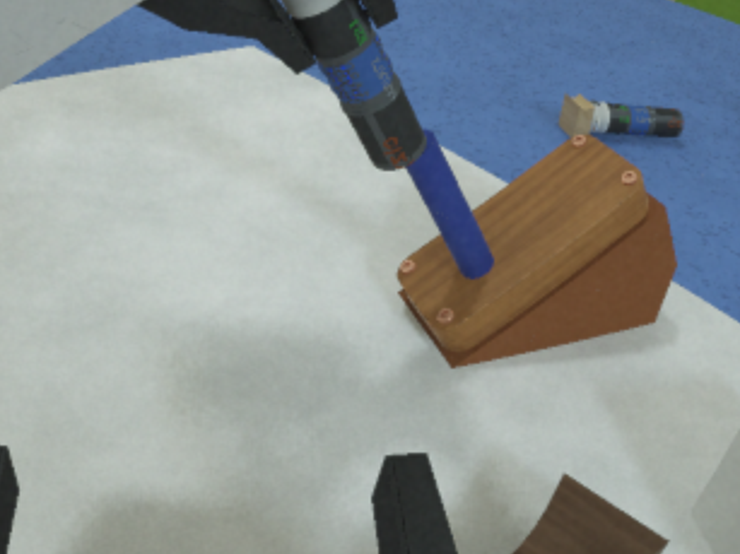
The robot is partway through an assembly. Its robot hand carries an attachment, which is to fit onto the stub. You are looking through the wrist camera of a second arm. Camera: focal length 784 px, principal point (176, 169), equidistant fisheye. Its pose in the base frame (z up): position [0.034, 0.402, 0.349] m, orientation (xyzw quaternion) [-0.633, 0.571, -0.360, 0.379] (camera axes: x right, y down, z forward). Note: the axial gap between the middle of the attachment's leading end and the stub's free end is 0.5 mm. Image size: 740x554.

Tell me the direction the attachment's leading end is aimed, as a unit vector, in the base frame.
[0.19, -0.52, -0.83]
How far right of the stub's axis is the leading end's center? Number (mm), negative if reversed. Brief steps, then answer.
Leading end at (398, 149), stub at (415, 143)
Gap along the axis ≈ 0.5 mm
Pushed straight on, it lands at (399, 151)
Its miss has a component of 17.7 px left
Scale that way ≈ 3.48 px/mm
Offset = 17.7 / 3.48 = 5.1 mm
So: -5.1
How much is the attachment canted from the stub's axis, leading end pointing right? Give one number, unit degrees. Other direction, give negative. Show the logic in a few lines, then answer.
Leading end at (398, 149)
50 mm back along its center line: (325, 9)
If it were straight, that would be at (319, 10)
The difference has a component of 6.5 px right
At about 3.94 px/mm, that's 6.5 / 3.94 = 1.6 mm
Its back end leans asin(1.6 / 50) = 2° that way, so its leading end points left
So: -2
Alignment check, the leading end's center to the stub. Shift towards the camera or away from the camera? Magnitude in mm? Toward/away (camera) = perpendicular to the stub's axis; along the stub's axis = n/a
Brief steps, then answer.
Leading end at (398, 149), stub at (415, 143)
Gap along the axis ≈ 0.5 mm
Pushed straight on, it lands at (399, 151)
Its miss has a component of 0.9 px away from the camera
Scale that way ≈ 2.09 px/mm
Offset = 0.9 / 2.09 = 0.4 mm
So: towards, 0.4 mm
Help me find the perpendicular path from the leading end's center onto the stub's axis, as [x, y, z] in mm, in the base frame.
[-0.2, -4.2, 2.8]
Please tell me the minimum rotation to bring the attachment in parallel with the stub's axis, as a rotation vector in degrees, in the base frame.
[-2, 1, -1]
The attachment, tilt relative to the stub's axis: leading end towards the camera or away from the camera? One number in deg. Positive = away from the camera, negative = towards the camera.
2
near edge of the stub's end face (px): (421, 154)
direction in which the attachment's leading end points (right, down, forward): [0.51, 0.69, 0.51]
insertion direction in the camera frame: [0.54, 0.69, 0.48]
